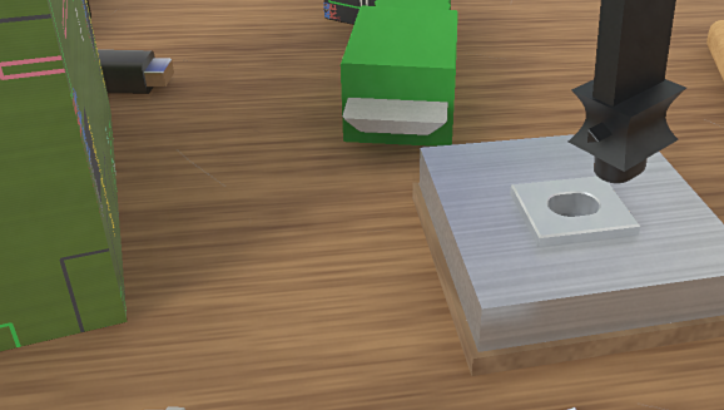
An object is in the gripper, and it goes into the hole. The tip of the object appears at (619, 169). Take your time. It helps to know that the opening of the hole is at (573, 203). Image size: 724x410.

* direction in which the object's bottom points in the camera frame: [0.02, 0.84, 0.53]
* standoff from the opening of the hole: 23.2 mm
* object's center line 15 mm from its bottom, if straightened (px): (634, 90)
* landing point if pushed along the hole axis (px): (599, 274)
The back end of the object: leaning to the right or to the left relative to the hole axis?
left
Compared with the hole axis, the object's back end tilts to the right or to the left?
left
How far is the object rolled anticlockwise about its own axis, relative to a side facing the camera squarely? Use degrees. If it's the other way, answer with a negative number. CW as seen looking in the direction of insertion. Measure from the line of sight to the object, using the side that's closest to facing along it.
-36
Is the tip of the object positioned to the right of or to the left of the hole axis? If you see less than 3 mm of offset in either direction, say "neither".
right
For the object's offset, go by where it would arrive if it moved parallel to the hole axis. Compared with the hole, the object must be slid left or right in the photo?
Left
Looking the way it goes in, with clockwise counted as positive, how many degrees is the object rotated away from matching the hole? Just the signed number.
-27
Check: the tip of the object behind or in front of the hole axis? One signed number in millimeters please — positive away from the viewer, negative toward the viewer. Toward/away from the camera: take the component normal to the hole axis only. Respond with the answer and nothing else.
-21.4
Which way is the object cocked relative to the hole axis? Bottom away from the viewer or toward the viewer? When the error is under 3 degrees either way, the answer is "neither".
neither
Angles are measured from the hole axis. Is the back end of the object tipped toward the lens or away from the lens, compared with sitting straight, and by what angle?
Toward the lens, 2°
